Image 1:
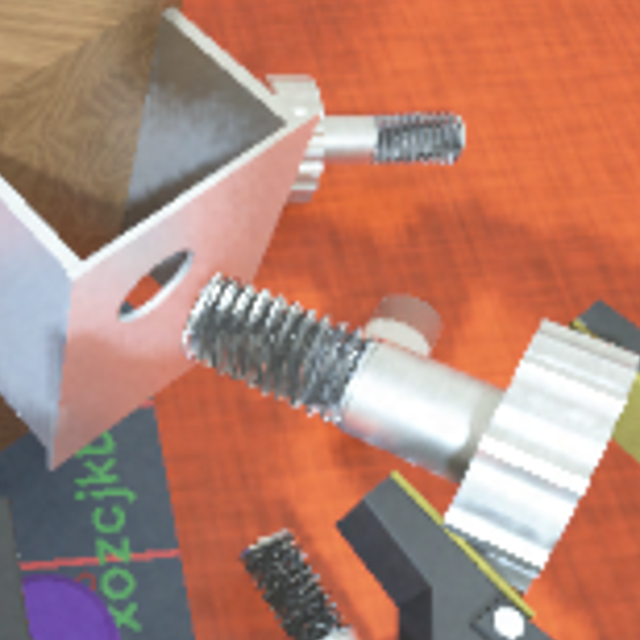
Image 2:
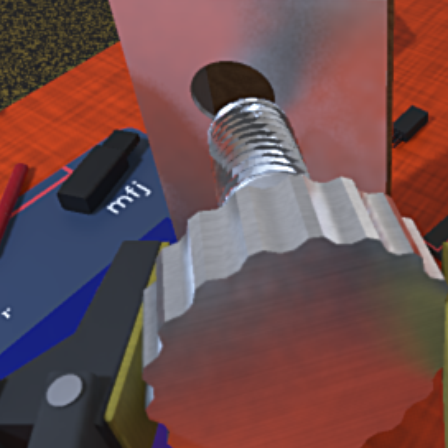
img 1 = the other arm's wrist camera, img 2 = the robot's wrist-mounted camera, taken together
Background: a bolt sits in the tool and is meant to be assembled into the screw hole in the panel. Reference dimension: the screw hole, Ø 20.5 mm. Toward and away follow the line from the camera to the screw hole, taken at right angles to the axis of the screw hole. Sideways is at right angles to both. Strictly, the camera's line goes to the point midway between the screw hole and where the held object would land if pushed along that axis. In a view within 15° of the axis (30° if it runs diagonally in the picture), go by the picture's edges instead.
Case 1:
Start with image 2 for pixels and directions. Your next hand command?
Swing the bolt's back end 13° to the left and 16° further from the camera, pivoting on its tip. Move the bolt 6.3 mm to the left and 2.2 mm nearer to the camera. Then push it straight in.
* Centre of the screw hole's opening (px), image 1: (156, 286)
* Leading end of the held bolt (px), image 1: (203, 314)
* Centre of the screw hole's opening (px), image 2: (232, 95)
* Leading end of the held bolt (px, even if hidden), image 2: (249, 133)
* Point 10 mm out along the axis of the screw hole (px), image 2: (224, 121)
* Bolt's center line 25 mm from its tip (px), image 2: (265, 190)
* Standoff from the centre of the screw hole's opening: 9.4 mm
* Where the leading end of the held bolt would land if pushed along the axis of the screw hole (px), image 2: (256, 108)
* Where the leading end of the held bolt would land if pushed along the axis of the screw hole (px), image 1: (172, 282)
